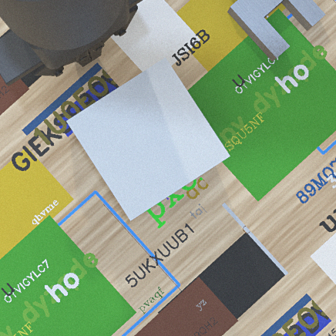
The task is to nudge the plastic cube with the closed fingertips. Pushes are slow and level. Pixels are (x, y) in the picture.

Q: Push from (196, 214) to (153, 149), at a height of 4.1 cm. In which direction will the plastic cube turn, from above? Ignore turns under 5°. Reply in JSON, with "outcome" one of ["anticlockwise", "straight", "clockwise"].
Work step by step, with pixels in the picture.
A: In the picture, it goes mostly up.
The center of mass is at (146, 142).
The push's line passes through the center of mass.
Pushing up, through the center of mass, slides it with almost no turn.
Answer: {"outcome": "straight"}
